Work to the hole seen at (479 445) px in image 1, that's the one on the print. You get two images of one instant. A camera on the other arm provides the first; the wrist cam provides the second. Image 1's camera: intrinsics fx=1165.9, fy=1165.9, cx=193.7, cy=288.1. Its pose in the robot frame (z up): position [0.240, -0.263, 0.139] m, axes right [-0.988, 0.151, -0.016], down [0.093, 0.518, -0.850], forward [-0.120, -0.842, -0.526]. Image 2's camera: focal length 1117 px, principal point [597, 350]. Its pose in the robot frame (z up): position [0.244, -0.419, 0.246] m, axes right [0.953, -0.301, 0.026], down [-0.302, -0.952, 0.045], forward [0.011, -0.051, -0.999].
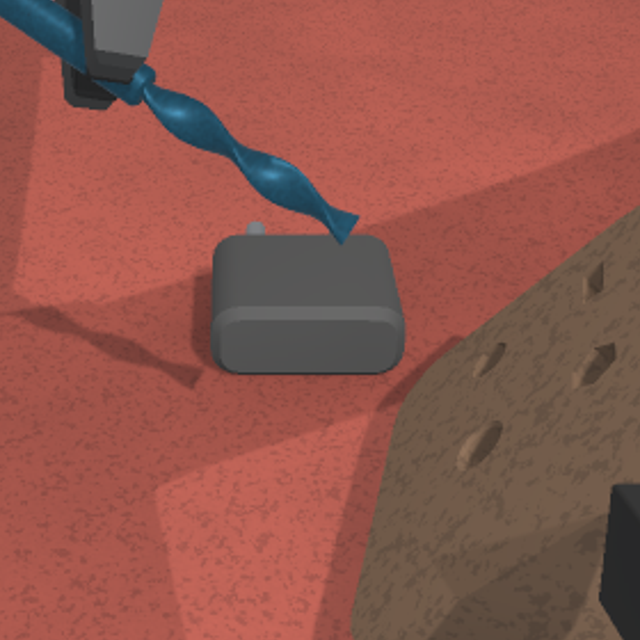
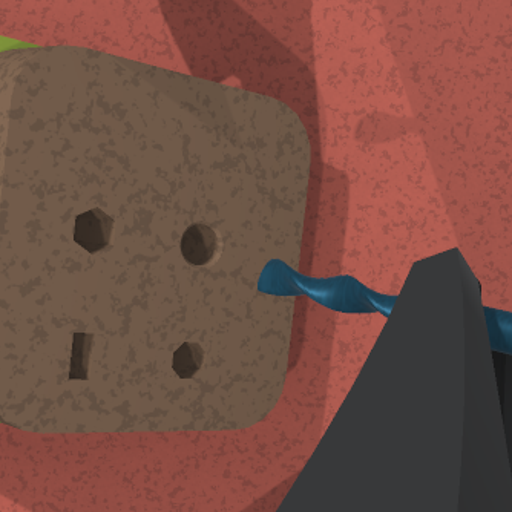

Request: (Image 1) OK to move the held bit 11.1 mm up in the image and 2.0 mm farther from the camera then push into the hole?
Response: No. That move goes the wrong way. Swing the held bit's back end 6° up in the image and 9° closer to the camera, pivoting on its leading end. Move the held bit 11.1 mm down in the image and 2.0 mm farther from the camera. Then push it straight in.
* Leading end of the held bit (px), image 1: [350, 230]
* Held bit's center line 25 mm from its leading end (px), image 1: [201, 128]
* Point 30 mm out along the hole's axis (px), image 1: [325, 314]
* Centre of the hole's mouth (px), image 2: [202, 245]
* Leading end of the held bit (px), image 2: [266, 274]
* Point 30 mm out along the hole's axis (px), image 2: [301, 256]
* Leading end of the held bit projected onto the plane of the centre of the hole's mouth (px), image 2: [148, 258]
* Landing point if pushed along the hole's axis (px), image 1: [535, 391]
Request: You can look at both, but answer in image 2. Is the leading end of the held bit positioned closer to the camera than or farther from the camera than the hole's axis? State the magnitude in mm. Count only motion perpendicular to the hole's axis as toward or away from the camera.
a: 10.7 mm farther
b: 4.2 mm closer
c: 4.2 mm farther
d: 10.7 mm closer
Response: d
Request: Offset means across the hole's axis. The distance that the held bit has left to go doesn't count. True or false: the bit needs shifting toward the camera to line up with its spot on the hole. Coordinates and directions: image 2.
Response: False
